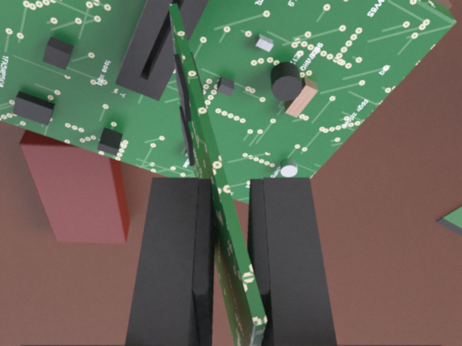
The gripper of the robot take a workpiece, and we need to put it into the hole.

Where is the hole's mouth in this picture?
(167, 25)

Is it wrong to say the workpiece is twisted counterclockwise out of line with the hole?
No

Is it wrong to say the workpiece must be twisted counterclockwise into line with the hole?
Yes

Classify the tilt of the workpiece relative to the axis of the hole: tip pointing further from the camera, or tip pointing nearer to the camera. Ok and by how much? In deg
4.4 degrees nearer

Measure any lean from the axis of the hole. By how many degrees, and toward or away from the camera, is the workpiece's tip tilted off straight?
4.4 degrees, toward the camera.

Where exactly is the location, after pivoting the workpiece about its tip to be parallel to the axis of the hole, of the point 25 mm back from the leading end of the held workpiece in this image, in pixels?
(168, 140)

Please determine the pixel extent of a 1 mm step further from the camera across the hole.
4.0

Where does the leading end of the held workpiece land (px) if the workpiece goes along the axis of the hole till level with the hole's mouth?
(181, 46)

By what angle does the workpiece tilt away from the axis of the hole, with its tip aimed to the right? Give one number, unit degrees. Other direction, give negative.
-14.8

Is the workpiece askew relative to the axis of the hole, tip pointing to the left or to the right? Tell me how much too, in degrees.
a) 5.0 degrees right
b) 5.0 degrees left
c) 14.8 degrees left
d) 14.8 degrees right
c

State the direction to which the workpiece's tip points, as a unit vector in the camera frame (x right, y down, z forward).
[-0.23, -0.79, 0.57]

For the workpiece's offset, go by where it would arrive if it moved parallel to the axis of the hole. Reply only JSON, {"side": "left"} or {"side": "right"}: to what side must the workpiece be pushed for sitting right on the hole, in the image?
{"side": "left"}

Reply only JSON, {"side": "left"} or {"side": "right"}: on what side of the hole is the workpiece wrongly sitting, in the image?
{"side": "right"}

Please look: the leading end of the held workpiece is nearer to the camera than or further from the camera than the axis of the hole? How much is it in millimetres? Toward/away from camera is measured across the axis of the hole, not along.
4.6 mm further

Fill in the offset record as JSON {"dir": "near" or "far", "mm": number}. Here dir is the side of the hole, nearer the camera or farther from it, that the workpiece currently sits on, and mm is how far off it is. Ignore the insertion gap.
{"dir": "far", "mm": 4.6}

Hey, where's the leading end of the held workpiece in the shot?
(178, 66)
